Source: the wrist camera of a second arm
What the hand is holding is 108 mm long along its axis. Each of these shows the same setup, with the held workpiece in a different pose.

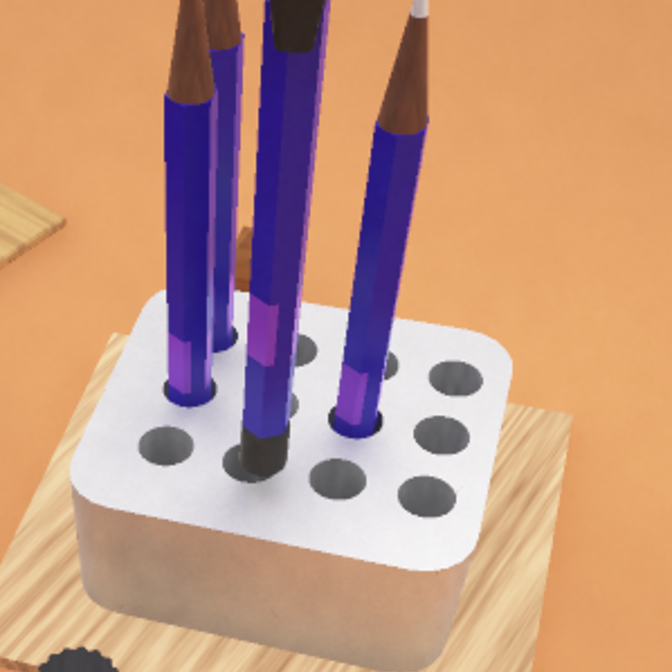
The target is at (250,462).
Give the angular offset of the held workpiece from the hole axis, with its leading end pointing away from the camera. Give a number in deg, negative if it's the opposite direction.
3
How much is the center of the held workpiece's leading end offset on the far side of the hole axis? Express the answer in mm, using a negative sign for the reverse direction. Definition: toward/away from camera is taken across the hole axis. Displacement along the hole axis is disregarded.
-1.8
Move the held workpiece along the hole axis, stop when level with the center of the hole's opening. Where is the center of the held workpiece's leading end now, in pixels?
(262,469)

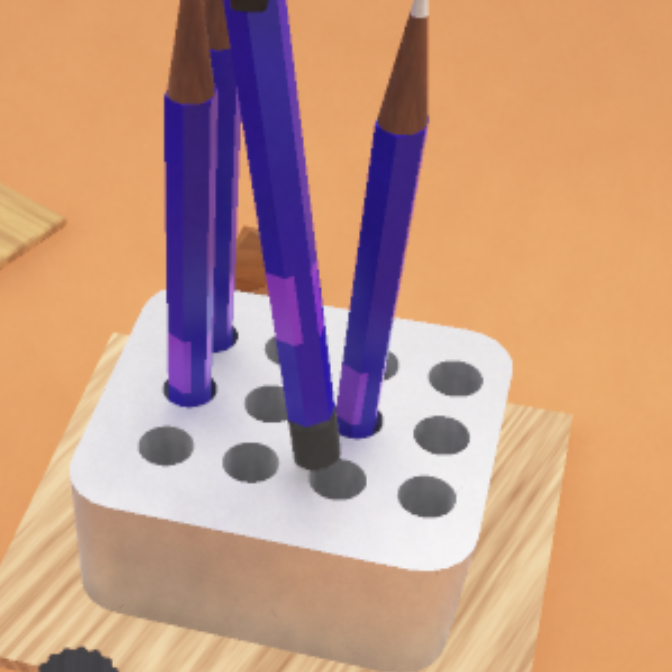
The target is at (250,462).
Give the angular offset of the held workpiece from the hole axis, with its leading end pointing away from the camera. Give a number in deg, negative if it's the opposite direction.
-7
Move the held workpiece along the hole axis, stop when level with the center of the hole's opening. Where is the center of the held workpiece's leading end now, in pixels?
(317,463)

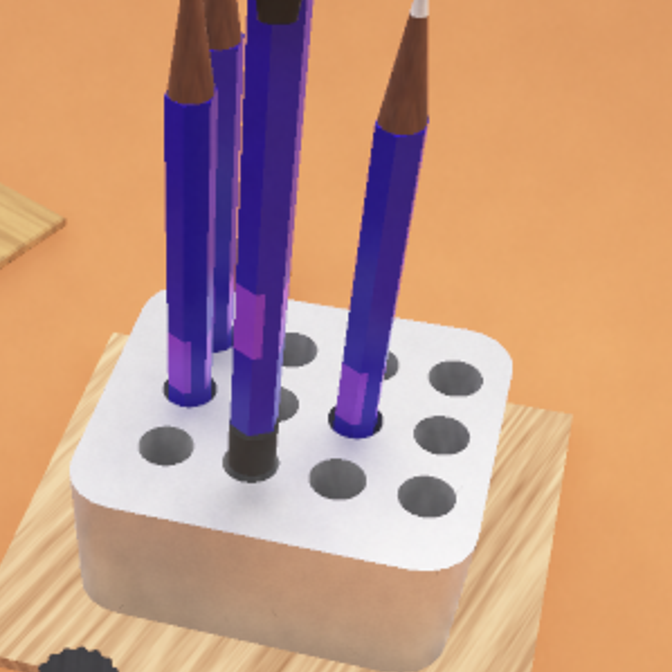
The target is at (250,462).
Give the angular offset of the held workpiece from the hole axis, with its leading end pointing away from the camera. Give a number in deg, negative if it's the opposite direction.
0
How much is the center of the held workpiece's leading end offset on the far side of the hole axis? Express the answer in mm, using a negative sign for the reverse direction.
-4.7
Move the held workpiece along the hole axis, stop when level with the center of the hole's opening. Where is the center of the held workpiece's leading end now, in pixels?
(250,479)
